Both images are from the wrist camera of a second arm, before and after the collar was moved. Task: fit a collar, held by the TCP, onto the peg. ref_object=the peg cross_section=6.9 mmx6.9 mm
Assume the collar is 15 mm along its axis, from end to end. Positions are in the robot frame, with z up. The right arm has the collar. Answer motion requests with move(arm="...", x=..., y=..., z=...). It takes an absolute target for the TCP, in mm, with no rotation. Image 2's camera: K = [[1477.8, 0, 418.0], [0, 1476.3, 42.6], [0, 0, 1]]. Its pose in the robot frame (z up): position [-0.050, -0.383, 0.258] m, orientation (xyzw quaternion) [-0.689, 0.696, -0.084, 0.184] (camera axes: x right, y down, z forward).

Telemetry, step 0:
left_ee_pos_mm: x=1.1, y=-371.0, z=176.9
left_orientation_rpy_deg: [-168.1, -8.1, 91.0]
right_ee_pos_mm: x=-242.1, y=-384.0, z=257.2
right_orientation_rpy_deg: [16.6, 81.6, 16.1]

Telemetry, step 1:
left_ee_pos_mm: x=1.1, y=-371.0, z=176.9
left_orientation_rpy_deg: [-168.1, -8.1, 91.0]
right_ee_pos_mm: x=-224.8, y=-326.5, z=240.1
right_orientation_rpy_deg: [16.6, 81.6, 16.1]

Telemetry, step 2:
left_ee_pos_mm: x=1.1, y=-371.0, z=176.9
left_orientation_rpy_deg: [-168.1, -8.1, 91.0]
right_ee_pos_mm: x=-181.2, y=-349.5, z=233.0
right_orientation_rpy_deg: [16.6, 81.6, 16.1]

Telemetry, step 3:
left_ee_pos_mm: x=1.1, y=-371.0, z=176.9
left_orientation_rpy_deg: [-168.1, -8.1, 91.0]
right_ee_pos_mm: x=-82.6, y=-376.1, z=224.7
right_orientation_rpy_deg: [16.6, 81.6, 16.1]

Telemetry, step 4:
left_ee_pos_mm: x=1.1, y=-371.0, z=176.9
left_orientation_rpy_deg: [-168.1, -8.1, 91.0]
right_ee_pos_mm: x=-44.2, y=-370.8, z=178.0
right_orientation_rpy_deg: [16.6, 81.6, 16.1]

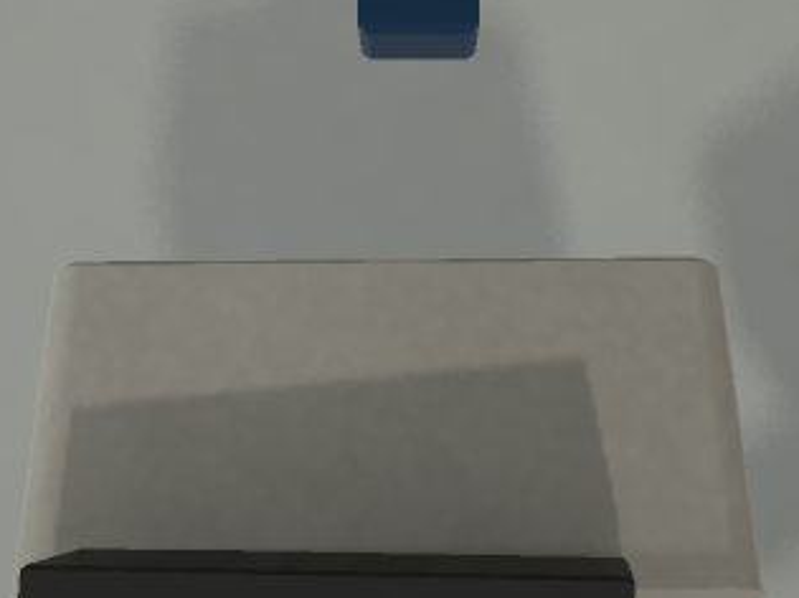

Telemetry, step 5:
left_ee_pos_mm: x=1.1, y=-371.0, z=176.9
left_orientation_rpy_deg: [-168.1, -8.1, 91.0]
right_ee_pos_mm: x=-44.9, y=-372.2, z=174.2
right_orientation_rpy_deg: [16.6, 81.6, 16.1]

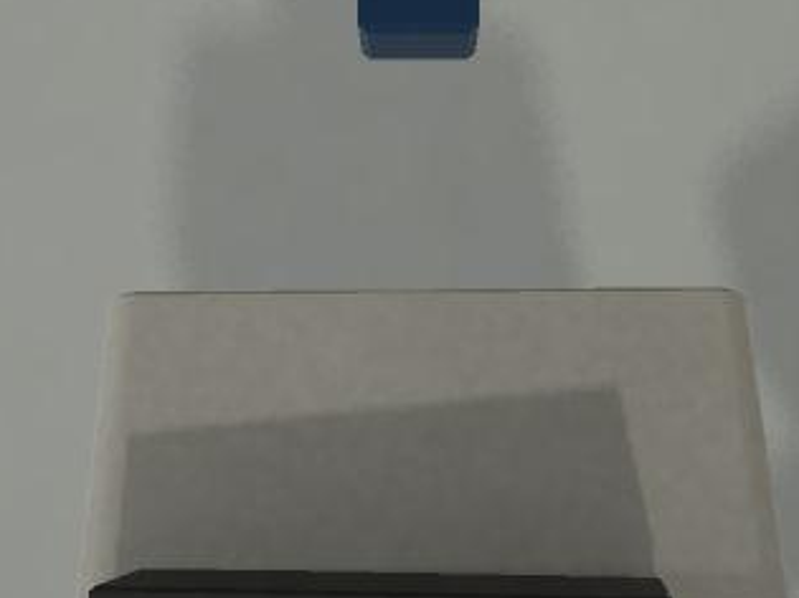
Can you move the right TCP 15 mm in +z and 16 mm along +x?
move(arm="right", x=-28.9, y=-372.2, z=189.2)
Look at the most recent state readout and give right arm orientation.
[16.6, 81.6, 16.1]
